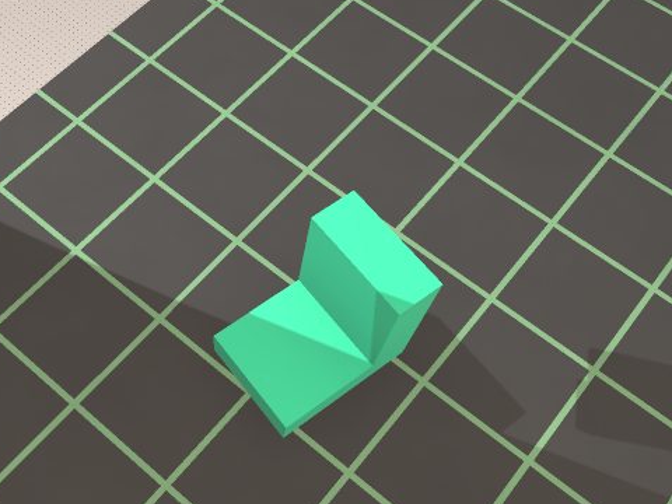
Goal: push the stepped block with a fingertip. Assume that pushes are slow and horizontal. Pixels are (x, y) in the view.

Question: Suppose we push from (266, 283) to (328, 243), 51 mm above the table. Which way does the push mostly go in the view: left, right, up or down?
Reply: right

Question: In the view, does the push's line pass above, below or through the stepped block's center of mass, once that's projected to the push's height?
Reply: Above it

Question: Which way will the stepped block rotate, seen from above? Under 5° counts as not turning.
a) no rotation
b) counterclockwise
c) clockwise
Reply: c
